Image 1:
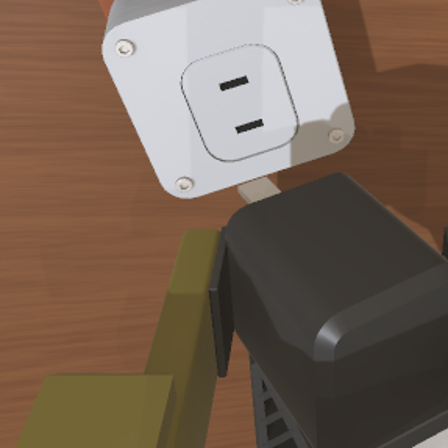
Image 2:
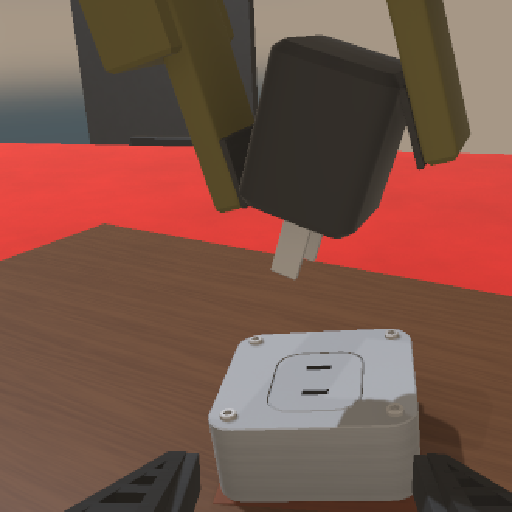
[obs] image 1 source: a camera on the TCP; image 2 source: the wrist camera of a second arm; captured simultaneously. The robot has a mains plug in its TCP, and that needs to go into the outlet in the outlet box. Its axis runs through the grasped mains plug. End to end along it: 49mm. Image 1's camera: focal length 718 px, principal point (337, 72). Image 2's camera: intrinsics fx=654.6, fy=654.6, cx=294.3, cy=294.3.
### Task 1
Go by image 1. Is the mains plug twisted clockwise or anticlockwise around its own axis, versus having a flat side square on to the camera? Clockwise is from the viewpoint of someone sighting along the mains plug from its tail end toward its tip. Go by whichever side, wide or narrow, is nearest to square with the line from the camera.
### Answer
clockwise
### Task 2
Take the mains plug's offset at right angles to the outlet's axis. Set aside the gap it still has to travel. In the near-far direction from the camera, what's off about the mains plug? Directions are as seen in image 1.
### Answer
It's too far from the camera.
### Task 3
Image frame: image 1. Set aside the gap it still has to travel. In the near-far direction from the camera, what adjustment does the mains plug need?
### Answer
Move it nearer the camera.
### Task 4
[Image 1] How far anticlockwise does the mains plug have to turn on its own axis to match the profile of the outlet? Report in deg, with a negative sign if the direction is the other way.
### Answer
14
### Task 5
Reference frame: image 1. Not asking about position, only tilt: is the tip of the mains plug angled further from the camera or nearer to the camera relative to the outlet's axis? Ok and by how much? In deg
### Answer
0 degrees
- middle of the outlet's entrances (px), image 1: (241, 105)
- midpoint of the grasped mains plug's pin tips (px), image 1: (253, 209)
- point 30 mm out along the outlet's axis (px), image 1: (252, 175)
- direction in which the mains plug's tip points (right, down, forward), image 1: [-0.54, -0.36, 0.77]
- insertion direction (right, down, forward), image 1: [-0.19, -0.44, 0.88]
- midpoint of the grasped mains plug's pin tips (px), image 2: (293, 265)
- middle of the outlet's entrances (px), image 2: (316, 379)
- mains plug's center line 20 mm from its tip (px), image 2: (315, 187)
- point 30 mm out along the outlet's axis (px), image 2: (305, 273)
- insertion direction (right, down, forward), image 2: [0.11, 0.92, 0.38]
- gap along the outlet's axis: 34.2 mm
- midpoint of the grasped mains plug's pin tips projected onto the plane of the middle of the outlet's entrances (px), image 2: (308, 390)
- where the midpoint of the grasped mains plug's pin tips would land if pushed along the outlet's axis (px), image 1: (240, 124)
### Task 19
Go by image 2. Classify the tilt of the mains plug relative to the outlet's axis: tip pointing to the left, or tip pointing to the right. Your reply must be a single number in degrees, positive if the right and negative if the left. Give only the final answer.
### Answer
-20
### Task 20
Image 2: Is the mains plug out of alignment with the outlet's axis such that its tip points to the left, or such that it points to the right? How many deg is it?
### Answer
20 degrees left
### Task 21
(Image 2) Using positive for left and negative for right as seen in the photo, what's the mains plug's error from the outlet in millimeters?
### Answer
+2.6 mm
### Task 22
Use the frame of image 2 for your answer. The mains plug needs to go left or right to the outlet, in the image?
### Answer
Right
